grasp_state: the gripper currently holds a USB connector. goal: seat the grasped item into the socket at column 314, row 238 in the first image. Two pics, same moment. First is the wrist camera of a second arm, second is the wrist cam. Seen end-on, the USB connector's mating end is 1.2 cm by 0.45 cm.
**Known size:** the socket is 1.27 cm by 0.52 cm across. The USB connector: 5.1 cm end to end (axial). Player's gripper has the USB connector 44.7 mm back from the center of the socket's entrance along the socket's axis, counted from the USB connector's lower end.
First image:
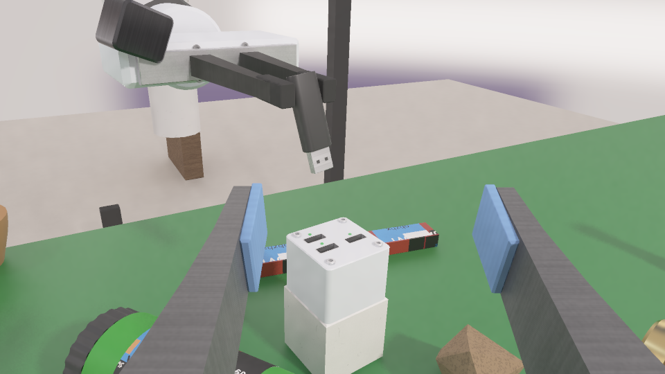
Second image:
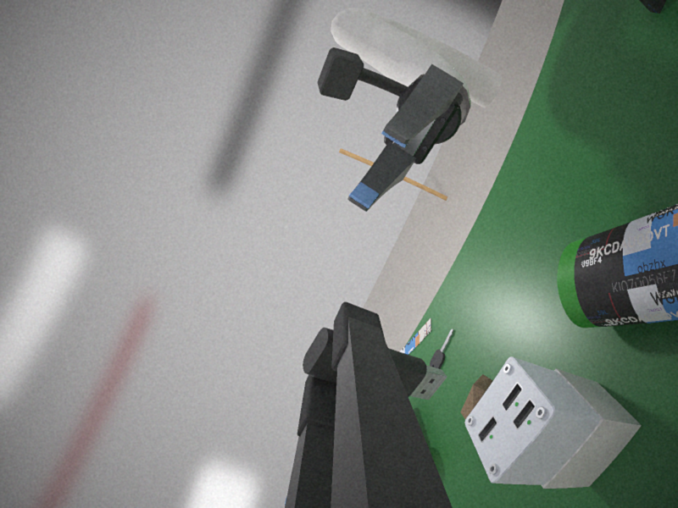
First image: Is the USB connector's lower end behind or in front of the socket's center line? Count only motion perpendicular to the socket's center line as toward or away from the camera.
in front
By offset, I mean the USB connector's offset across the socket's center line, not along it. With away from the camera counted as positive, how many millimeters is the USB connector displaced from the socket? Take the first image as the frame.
-4.6 mm
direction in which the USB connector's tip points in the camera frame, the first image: [0.21, 0.94, 0.26]
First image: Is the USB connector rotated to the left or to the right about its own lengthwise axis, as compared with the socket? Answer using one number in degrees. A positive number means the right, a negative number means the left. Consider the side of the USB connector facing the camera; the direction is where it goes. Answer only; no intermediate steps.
0
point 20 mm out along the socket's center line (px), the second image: (490, 406)
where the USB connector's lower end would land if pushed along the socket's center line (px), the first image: (320, 242)
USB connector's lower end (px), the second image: (435, 385)
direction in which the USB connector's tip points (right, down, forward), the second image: [0.84, 0.40, 0.36]
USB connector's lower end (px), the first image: (322, 170)
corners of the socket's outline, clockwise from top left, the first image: (303, 239), (321, 233), (326, 237), (308, 243)
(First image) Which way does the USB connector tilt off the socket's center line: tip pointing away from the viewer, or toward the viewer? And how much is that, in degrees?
9° toward
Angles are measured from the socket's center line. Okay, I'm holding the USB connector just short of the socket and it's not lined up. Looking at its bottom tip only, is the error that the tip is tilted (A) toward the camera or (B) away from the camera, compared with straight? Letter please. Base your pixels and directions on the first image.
A
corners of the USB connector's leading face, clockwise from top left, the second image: (442, 369), (447, 376), (428, 400), (423, 392)
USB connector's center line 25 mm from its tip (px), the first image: (312, 124)
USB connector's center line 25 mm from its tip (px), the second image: (383, 371)
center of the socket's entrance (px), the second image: (523, 414)
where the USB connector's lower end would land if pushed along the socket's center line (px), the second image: (518, 406)
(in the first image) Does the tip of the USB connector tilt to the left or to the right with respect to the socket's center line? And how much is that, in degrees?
14° right
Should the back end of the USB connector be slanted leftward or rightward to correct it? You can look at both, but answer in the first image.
It should be slanted rightward.
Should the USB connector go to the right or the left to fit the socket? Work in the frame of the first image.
It should go to the left.
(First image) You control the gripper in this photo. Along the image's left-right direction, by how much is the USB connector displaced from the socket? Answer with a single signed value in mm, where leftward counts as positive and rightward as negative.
-3.3 mm
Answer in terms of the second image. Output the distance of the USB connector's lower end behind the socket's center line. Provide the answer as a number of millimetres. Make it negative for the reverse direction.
4.9
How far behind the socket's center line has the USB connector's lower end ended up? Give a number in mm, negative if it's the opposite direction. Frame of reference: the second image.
4.9
